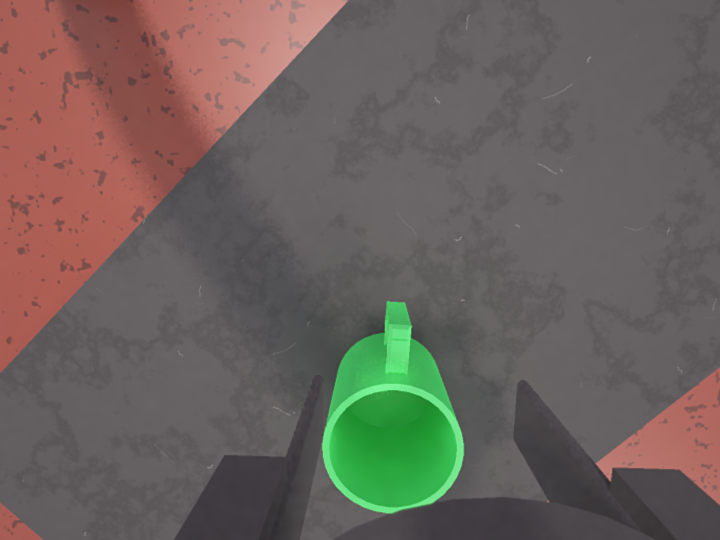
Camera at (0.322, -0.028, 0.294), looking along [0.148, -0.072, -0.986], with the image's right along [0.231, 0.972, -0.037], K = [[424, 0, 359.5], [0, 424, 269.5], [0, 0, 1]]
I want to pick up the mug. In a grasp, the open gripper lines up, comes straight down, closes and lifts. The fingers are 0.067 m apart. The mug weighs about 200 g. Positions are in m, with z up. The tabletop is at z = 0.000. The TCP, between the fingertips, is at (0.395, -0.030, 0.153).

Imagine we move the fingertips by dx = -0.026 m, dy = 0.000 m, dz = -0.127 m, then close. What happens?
The fingers miss it, and close on air.
